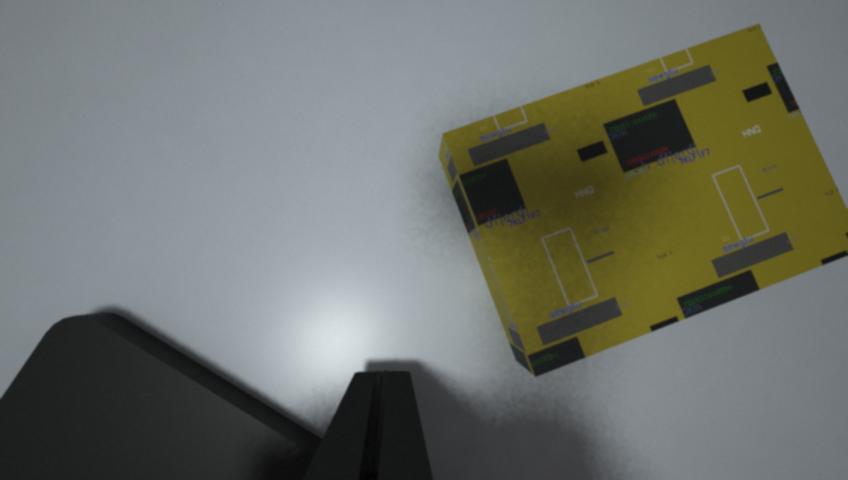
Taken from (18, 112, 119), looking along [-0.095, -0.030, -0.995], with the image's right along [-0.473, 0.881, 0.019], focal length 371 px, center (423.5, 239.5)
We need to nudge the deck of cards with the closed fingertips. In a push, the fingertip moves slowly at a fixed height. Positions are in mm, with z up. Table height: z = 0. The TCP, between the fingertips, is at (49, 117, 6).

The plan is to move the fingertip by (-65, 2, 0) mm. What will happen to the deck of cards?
It slides, and turns clockwise by about 15° (seen from above).

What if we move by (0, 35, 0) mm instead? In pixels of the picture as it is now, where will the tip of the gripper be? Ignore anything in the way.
(488, 435)
